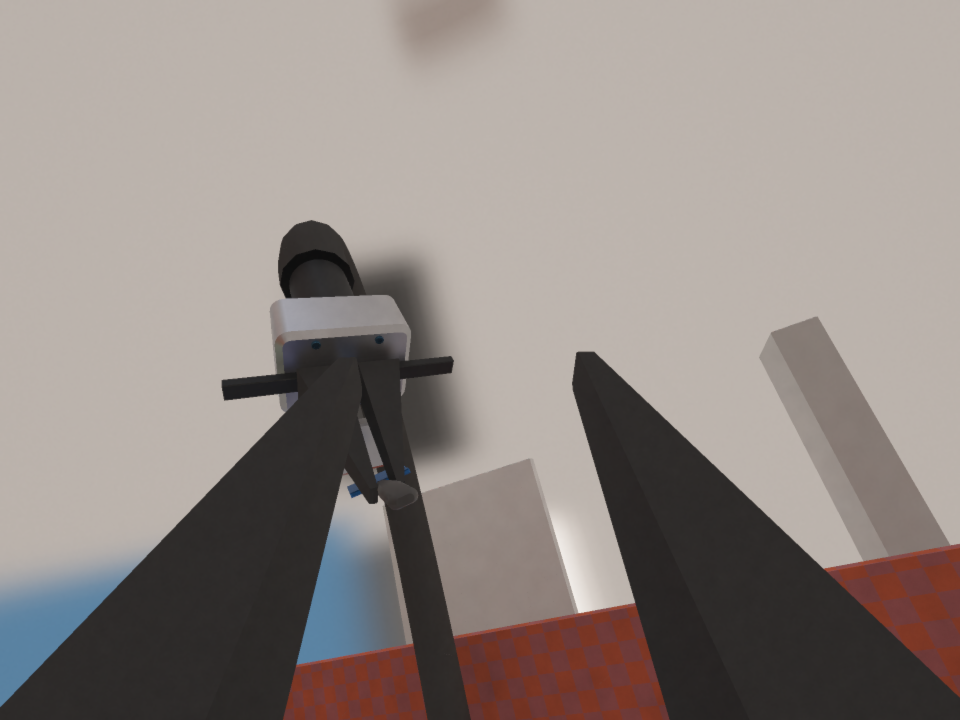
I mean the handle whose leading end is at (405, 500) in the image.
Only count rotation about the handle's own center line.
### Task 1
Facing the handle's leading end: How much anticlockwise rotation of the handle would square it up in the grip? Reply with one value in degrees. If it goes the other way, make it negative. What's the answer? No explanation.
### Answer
-12

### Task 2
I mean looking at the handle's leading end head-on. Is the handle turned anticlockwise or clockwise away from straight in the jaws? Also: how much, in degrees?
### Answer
12 degrees anticlockwise
